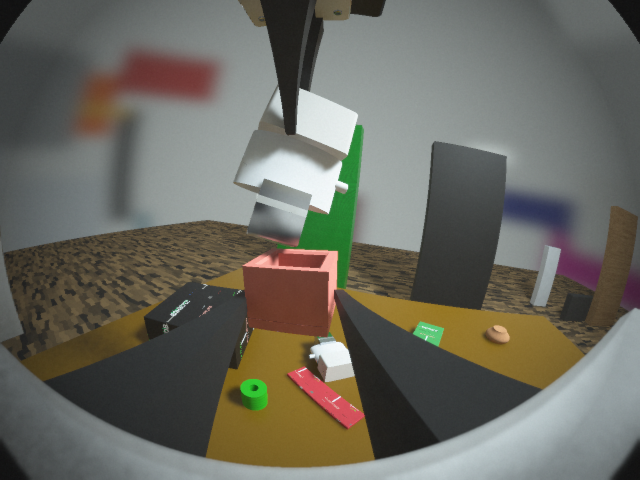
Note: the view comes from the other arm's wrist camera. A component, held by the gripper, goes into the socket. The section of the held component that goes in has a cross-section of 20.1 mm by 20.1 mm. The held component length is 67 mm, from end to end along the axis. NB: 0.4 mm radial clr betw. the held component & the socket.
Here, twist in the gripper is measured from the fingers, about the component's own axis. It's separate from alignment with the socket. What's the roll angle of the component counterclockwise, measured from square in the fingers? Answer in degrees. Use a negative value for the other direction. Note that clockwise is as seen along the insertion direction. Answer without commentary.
15
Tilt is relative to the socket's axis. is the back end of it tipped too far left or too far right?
right
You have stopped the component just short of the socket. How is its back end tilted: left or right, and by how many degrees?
Right, 17°
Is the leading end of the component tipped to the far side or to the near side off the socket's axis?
Near side
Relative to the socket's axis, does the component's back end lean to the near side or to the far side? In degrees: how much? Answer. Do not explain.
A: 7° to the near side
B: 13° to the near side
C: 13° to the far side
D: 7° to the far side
C
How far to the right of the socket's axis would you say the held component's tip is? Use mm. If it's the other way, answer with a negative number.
-10.0
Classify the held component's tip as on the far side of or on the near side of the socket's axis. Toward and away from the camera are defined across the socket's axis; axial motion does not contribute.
Far side
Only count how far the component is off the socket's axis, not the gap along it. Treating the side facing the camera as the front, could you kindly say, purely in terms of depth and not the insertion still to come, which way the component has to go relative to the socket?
Toward the front
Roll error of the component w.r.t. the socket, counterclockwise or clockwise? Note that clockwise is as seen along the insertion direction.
Counterclockwise
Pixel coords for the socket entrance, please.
(295, 257)
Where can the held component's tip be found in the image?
(269, 240)
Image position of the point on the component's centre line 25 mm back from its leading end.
(286, 184)
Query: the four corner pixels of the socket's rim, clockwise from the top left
(258, 263), (278, 250), (326, 252), (317, 267)
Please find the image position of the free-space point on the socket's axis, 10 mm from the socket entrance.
(294, 231)
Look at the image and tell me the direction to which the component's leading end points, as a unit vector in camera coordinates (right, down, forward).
[-0.26, 0.96, -0.10]
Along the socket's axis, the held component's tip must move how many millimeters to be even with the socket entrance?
4.9 mm
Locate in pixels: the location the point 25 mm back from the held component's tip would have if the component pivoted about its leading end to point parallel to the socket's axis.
(268, 179)
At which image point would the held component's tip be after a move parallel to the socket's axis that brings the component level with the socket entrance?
(269, 252)
